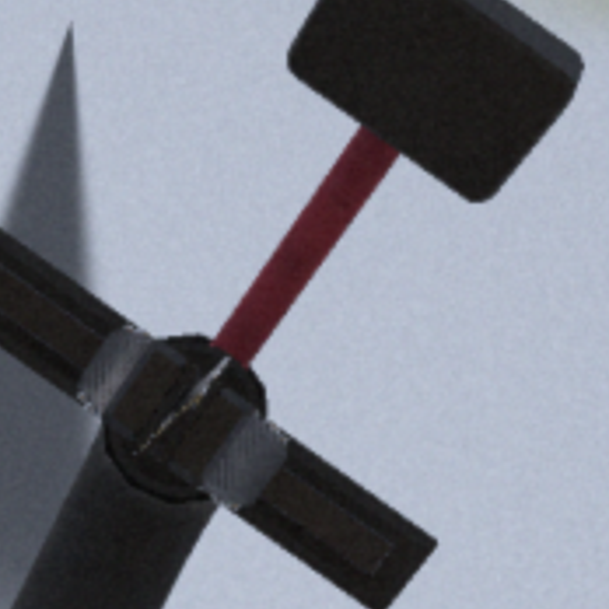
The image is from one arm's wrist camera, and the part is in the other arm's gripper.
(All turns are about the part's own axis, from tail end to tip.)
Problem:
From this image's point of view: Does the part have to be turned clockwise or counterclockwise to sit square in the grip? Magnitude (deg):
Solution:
12° counterclockwise
